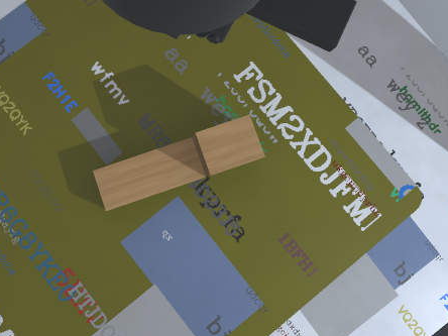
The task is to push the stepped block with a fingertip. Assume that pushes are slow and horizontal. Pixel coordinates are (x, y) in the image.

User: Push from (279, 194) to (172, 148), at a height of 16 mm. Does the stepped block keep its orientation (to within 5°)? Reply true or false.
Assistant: false
